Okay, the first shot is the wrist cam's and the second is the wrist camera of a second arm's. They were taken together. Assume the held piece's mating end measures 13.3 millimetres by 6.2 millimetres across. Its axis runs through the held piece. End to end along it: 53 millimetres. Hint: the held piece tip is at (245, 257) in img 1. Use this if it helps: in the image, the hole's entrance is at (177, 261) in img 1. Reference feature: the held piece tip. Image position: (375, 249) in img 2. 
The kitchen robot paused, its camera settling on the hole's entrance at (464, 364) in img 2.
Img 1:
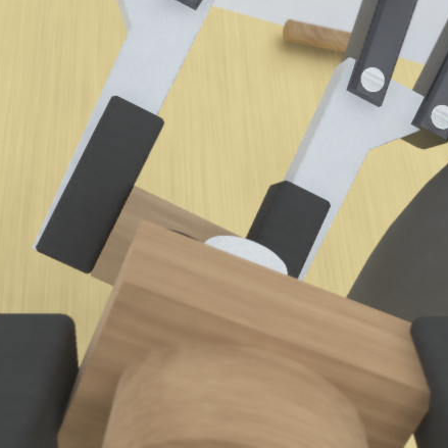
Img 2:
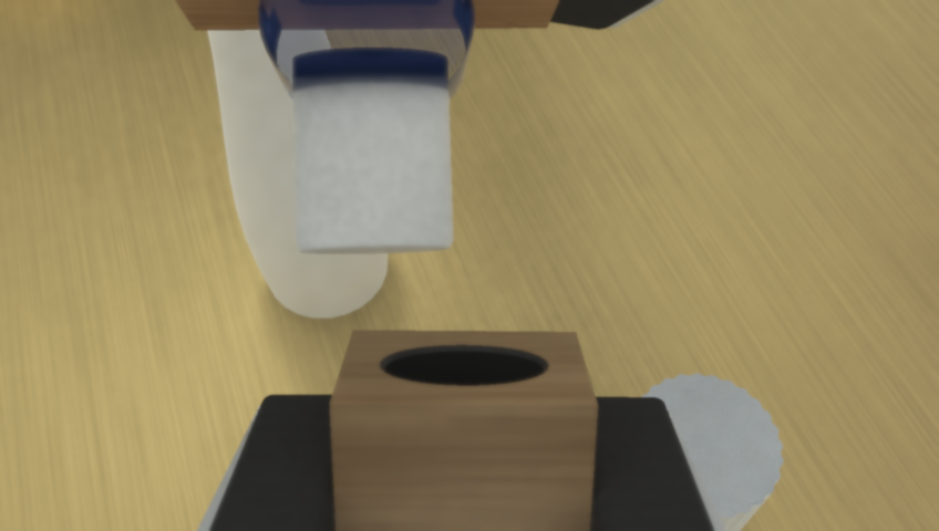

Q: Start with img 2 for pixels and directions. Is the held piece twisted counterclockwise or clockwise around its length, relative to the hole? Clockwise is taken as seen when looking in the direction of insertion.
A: Counterclockwise
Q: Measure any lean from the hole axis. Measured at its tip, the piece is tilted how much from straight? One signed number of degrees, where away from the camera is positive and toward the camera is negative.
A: -24.2°
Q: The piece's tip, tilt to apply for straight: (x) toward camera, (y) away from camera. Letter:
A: y
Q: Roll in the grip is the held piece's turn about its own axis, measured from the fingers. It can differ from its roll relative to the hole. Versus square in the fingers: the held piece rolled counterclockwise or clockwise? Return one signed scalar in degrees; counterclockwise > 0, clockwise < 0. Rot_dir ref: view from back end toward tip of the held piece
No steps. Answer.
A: -22.7
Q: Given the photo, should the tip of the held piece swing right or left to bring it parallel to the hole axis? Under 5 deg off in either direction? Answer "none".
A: none
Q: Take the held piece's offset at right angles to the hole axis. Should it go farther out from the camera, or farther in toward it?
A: Farther out from the camera, 5 mm.
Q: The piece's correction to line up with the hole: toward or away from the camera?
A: Away
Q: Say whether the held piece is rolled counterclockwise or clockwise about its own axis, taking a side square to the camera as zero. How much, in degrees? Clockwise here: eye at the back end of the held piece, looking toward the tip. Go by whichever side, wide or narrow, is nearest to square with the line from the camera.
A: Clockwise, 2.0 deg
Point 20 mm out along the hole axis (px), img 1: (187, 272)
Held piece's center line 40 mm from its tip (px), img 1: (243, 434)
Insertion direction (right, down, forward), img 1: [-0.18, -0.01, 0.98]
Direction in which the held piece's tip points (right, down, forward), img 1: [-0.03, -0.39, 0.92]
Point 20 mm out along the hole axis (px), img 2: (465, 158)
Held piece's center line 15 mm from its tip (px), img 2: (370, 77)
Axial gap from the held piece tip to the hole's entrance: 0.013 m
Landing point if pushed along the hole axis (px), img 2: (378, 389)
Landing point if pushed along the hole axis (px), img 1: (233, 251)
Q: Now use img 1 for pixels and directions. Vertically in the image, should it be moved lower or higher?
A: Lower
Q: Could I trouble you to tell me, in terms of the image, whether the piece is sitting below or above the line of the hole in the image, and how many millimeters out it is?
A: Above, 1 mm
